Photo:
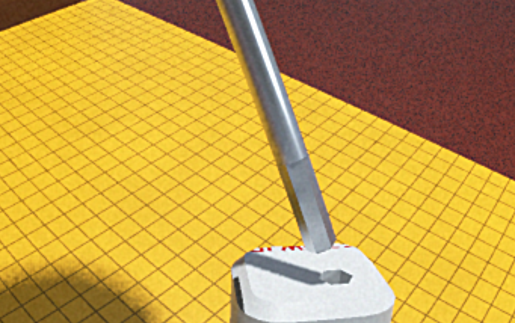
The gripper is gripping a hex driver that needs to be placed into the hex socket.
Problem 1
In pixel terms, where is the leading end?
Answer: (322, 246)
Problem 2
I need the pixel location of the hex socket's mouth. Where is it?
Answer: (336, 277)
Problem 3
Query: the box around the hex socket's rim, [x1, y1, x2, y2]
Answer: [319, 269, 352, 284]
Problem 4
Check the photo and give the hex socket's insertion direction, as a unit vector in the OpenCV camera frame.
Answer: [0.00, 1.00, 0.09]
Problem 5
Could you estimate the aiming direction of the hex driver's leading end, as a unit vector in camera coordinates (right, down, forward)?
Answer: [0.35, 0.94, 0.04]
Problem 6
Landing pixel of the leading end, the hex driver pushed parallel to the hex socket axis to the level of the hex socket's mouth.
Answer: (318, 284)
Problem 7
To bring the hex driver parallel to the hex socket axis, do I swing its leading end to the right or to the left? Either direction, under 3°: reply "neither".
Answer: Left
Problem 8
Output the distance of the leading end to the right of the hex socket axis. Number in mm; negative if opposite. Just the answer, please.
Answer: -1.8
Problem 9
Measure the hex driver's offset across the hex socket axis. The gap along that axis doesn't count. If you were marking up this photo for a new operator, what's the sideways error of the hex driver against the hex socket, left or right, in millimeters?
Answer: Left, 1.8 mm
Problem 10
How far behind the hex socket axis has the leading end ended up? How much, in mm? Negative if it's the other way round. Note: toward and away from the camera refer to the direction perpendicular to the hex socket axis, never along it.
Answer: -2.0
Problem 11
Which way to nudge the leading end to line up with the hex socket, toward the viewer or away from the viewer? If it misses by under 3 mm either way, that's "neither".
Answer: neither
